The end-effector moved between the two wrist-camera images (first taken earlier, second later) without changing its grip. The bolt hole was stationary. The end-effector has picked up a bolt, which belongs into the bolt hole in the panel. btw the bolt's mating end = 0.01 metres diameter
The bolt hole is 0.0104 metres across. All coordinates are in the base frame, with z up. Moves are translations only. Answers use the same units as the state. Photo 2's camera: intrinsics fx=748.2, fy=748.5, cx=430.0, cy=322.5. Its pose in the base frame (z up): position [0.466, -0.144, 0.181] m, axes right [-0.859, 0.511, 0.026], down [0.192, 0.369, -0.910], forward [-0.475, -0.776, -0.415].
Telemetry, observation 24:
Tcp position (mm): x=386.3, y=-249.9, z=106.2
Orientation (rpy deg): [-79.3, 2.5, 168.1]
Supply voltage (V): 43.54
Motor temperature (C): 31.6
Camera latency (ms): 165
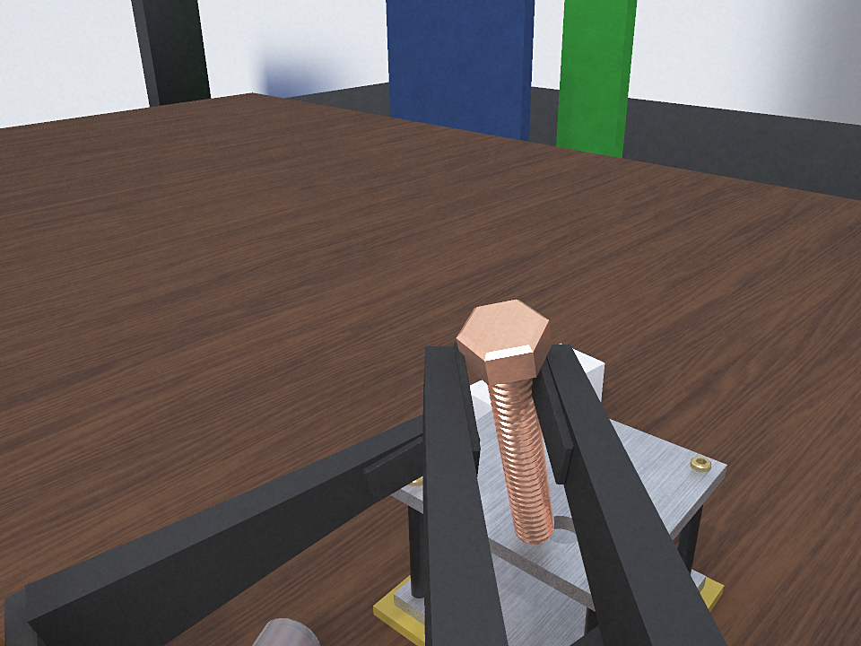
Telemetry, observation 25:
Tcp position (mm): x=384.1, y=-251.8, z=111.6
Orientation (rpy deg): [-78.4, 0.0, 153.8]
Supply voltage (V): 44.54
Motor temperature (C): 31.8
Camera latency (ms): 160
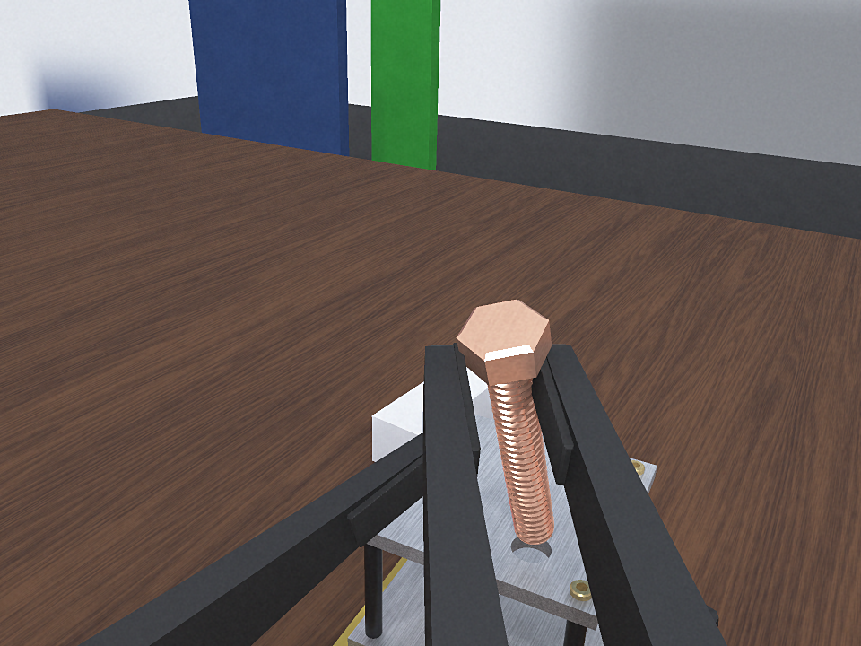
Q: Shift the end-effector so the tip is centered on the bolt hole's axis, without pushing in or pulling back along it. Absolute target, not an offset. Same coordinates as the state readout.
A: x=382.3, y=-254.4, z=111.6

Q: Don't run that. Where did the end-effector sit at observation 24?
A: x=386.3, y=-249.9, z=106.2
